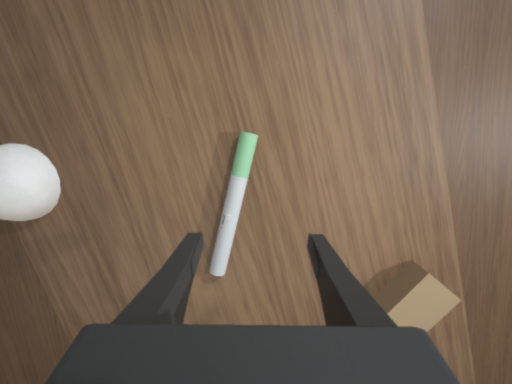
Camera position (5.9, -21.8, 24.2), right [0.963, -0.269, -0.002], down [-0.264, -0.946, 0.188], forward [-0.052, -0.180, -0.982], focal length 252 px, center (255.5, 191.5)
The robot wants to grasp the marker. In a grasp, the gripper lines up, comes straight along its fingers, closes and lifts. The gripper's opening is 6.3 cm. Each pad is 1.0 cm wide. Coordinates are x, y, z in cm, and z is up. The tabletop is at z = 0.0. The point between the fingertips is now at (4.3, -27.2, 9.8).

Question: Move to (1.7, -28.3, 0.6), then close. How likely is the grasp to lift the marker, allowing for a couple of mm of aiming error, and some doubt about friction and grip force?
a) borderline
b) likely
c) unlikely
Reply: b
